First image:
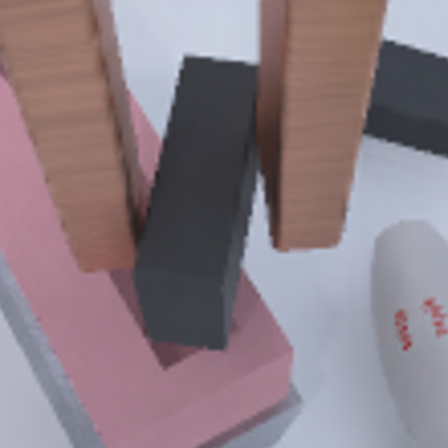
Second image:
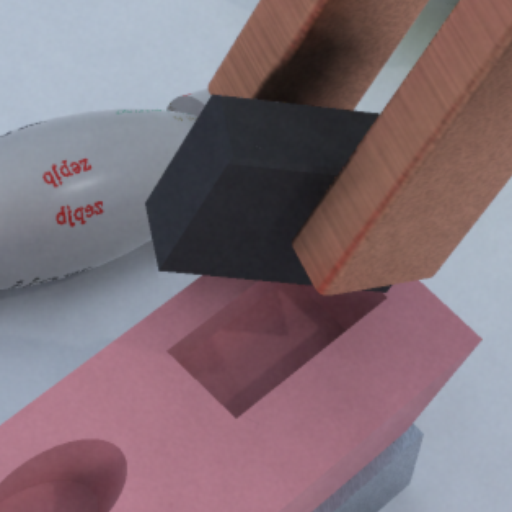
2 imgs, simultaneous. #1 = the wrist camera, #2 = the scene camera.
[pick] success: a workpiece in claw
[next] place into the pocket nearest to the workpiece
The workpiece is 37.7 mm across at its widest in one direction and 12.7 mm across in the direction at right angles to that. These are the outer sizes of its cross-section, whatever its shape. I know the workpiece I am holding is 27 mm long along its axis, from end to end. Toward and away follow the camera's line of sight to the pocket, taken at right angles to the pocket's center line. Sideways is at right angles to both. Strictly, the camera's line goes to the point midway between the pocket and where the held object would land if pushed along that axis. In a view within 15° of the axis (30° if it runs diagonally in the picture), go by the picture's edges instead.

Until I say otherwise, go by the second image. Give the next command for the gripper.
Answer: Roll the workpiece 39° anticlockwise, as seen from its rear end. Shift the workpiece 8.2 mm to the right and 6.9 mm nearer to the camera. Then push it straight in.

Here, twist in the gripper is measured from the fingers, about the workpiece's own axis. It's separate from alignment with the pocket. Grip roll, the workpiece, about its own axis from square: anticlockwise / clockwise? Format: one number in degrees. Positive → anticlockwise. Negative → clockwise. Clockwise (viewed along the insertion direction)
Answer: -16
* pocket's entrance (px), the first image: (146, 256)
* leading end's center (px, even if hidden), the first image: (208, 243)
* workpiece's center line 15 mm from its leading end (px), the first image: (204, 201)
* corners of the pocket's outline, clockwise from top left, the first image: (59, 189), (131, 153), (240, 329), (163, 370)
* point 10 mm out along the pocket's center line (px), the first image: (140, 230)
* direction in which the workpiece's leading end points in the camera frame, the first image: [0.00, 0.25, 0.97]
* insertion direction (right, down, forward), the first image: [0.00, 0.25, 0.97]
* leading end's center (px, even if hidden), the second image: (264, 250)
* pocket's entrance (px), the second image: (279, 323)
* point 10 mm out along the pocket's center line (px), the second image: (307, 285)
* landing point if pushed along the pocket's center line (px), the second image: (253, 266)
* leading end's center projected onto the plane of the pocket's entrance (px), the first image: (208, 253)

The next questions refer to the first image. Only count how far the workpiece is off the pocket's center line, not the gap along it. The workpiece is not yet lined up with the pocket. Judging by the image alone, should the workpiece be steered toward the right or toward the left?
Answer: Toward the left

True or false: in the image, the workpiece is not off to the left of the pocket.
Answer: True
